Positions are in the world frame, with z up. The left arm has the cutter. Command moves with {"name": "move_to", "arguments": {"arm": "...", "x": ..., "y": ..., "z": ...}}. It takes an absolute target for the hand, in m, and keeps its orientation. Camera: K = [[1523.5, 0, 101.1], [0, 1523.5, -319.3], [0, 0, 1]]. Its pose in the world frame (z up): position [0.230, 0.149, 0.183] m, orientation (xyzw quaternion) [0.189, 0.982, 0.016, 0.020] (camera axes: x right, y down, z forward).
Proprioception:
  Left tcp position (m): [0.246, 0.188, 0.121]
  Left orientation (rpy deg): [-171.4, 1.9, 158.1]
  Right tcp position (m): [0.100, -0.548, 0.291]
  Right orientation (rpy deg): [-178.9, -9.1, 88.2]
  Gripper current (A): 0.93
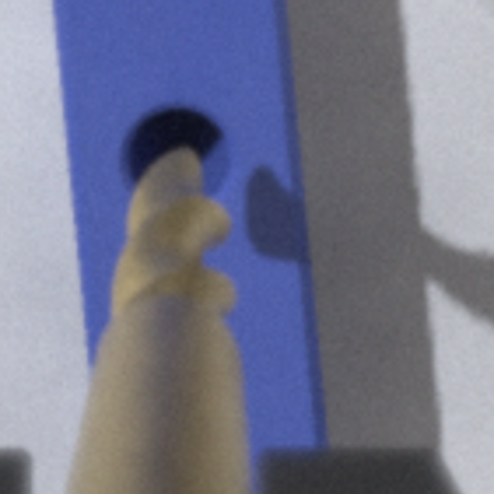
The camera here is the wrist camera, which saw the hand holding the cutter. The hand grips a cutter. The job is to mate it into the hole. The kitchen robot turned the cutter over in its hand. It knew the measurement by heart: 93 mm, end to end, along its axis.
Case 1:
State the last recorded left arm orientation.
[-171.4, 1.9, 158.1]
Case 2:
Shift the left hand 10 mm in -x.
{"name": "move_to", "arguments": {"arm": "left", "x": 0.236, "y": 0.188, "z": 0.121}}
